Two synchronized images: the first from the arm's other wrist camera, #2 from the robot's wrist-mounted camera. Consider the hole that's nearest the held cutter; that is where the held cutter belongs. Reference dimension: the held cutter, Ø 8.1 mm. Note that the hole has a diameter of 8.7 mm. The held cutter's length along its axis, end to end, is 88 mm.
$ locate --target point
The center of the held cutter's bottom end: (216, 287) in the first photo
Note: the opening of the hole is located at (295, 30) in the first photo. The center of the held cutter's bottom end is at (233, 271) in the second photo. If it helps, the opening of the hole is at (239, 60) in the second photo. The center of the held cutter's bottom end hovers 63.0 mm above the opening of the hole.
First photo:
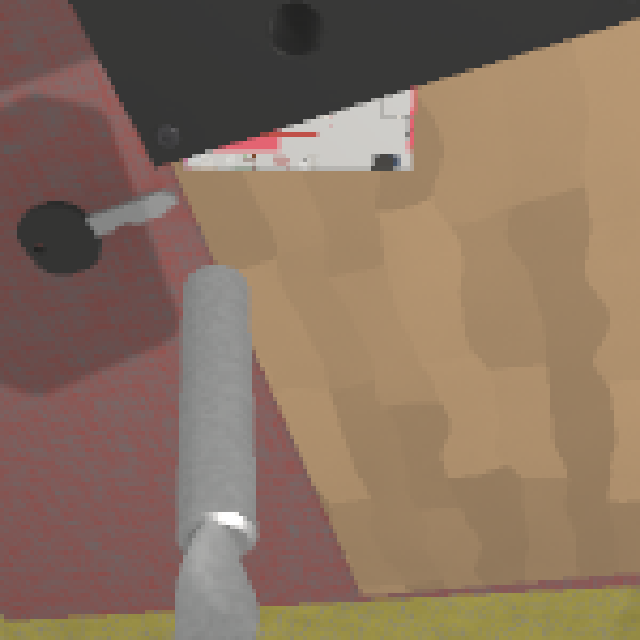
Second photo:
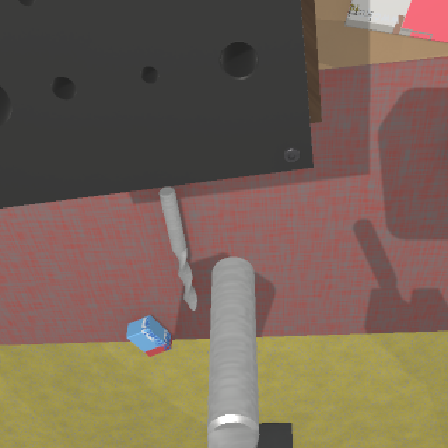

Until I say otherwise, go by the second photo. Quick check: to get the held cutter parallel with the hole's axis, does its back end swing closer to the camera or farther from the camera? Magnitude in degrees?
farther, 8°
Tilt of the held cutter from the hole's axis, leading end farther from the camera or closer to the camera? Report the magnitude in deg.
farther, 8°
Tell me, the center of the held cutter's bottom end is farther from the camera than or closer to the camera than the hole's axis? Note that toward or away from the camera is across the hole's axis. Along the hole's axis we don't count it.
farther
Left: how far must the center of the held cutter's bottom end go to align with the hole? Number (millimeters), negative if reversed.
-1
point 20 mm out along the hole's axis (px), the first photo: (283, 98)
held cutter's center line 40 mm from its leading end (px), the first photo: (216, 545)
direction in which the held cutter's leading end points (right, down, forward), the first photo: [0.00, -0.78, 0.63]
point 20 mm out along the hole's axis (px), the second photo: (238, 113)
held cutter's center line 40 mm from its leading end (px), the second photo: (233, 436)
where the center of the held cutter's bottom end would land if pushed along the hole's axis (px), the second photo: (236, 77)
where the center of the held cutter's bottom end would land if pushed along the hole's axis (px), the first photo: (270, 31)
